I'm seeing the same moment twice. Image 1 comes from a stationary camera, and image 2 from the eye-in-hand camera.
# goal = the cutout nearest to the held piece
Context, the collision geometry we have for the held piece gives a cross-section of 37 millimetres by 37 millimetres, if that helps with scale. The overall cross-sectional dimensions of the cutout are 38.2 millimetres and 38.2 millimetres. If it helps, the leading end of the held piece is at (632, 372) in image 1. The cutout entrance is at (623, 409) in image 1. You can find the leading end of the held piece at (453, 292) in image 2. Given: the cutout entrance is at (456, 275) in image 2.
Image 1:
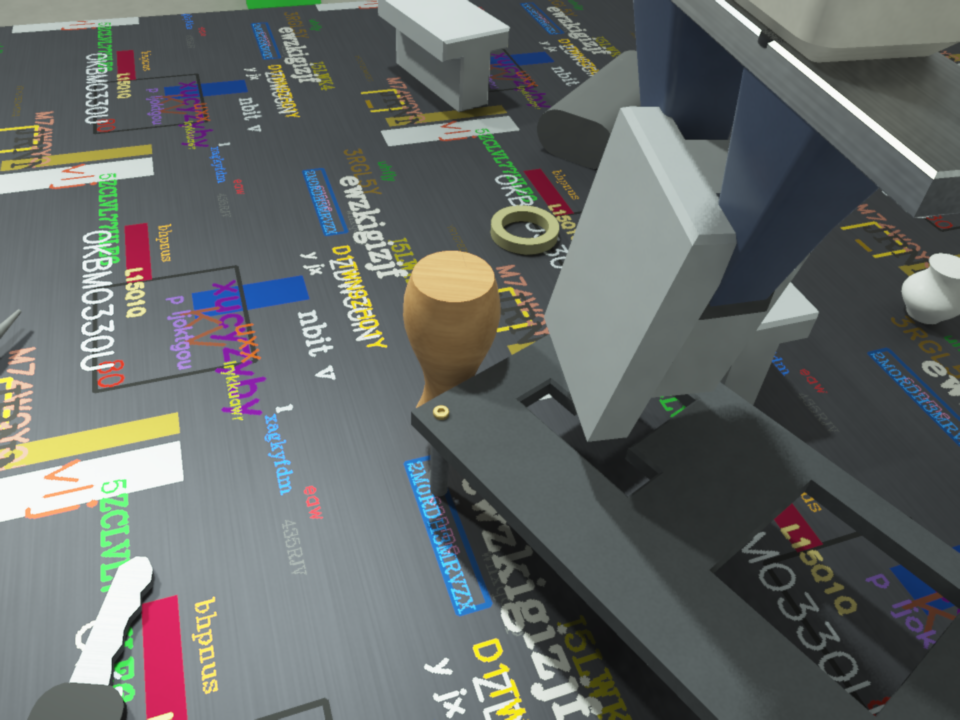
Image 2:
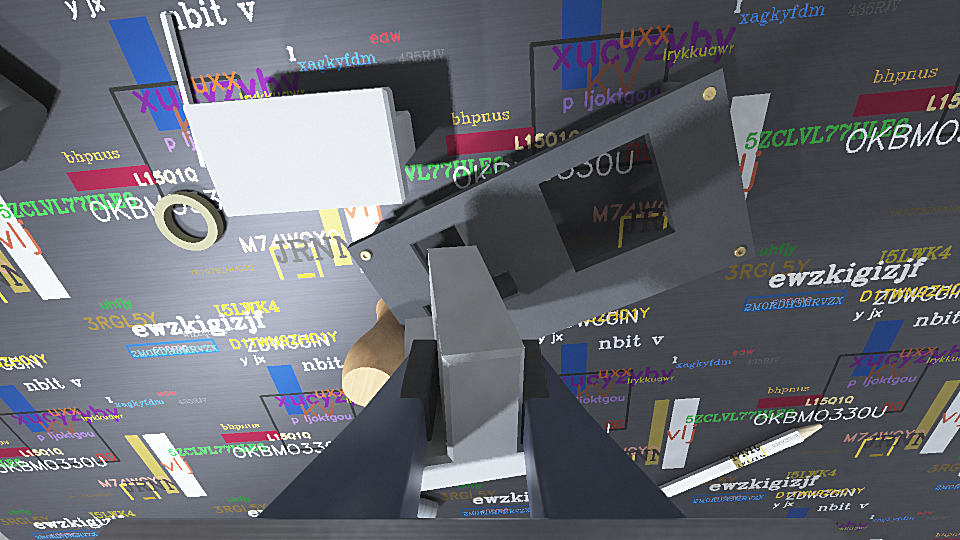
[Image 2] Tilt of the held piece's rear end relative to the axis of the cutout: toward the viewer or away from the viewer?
toward
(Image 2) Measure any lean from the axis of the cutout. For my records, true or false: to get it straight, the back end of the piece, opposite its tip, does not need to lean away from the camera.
False
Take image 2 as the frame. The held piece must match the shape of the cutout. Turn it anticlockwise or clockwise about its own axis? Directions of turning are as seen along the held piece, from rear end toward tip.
anticlockwise
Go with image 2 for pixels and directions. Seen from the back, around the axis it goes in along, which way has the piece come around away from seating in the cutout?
Clockwise
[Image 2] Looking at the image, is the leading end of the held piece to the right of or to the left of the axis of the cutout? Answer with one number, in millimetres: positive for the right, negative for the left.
0
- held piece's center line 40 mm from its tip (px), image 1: (693, 261)
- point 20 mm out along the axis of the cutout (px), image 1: (638, 354)
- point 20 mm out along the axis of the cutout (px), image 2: (453, 301)
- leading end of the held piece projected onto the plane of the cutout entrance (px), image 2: (455, 275)
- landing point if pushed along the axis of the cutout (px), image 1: (622, 409)
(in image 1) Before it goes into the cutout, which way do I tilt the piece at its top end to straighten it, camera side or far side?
Far side
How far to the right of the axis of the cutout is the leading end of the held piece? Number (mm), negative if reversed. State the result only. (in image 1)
0
